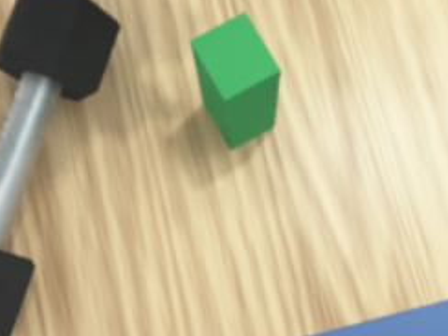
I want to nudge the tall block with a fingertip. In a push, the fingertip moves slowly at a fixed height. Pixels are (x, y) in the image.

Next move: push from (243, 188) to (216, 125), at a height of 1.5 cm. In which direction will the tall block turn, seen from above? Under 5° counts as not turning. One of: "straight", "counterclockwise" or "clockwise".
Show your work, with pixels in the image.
In the image, it goes mostly up.
The center of mass is at (237, 88). Projected to the push's height, it's at (238, 107).
The push's line passes left of the center of mass.
Pushing up, left of the center of mass, turns it clockwise.
Answer: clockwise
